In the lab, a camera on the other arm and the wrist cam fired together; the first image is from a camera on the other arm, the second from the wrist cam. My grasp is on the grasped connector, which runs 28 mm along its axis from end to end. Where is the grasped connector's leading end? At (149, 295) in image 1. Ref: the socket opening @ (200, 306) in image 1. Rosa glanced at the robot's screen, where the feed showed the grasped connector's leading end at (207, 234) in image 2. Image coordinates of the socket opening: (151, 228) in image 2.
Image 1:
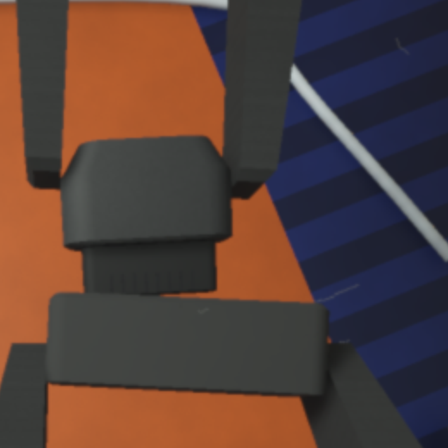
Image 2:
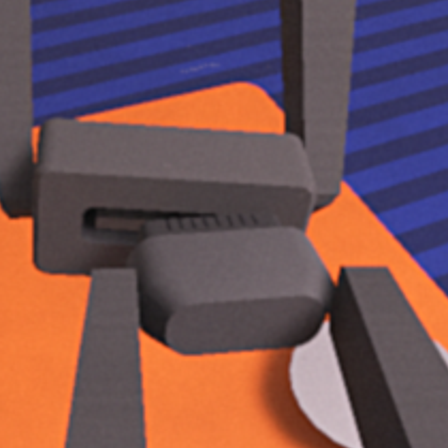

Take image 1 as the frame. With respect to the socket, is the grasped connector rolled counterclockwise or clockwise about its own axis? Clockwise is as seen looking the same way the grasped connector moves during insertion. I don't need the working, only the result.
counterclockwise
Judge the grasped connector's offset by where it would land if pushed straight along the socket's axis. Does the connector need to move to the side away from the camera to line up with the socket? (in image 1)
Yes
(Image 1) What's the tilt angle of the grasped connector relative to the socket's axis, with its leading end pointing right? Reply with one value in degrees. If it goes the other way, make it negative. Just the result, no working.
5
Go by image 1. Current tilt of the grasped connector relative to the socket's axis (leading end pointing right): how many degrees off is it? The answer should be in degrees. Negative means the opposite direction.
5
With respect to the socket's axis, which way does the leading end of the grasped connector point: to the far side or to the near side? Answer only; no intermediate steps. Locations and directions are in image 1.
far side
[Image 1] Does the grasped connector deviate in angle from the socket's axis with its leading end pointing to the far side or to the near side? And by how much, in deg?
7 degrees to the far side
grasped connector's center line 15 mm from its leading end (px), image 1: (146, 214)
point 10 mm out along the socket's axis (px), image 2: (154, 263)
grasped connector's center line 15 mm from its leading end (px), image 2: (226, 280)
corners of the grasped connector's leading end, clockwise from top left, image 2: (137, 220), (278, 210), (273, 248), (137, 258)
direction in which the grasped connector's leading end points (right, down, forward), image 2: [-0.12, -0.60, 0.79]
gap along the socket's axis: 2 mm
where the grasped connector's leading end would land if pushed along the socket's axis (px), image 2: (206, 229)
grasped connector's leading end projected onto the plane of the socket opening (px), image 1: (149, 304)
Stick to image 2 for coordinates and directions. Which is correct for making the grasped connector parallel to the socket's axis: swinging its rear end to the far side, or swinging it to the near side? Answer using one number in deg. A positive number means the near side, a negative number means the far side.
-5
